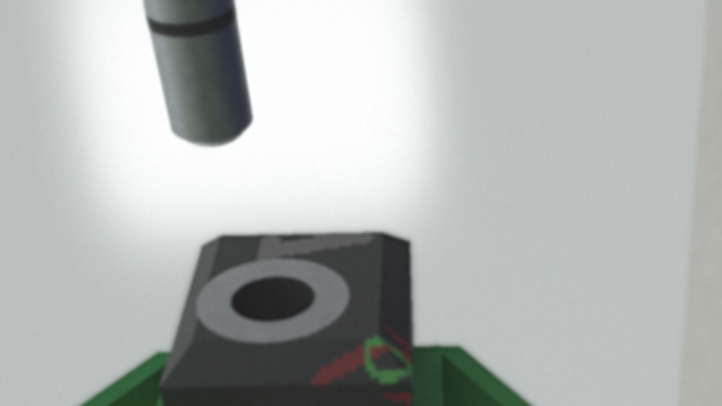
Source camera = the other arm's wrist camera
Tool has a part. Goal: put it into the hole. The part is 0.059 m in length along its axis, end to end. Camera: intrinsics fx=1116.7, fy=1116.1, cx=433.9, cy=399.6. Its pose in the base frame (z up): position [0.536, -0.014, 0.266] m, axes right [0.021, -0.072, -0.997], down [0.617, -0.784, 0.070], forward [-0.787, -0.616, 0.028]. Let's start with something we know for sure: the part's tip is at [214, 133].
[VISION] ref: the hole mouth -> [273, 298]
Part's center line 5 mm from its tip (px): [202, 71]
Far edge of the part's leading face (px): [212, 120]
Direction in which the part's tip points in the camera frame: [0.04, 0.74, 0.67]
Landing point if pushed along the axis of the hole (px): [232, 256]
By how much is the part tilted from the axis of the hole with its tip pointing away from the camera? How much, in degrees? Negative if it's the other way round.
+3.6
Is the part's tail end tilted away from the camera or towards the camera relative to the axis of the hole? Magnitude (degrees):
3.6° towards
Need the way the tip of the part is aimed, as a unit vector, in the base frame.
[-0.07, -1.00, 0.03]
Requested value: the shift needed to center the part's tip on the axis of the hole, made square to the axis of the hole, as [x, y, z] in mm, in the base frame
[6.5, -0.2, -3.9]
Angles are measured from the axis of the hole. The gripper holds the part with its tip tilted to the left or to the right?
The tip is tilted to the right.
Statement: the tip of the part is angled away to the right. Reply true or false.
true
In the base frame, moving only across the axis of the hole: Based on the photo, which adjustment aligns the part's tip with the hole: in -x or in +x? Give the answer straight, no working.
+x
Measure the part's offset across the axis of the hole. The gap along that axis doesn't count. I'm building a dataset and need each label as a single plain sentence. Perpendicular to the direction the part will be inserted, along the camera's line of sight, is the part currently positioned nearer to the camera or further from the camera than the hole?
It is positioned further from the camera.
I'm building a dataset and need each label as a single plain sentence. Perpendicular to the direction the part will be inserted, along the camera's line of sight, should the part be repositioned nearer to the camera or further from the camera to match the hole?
It should be repositioned nearer to the camera.
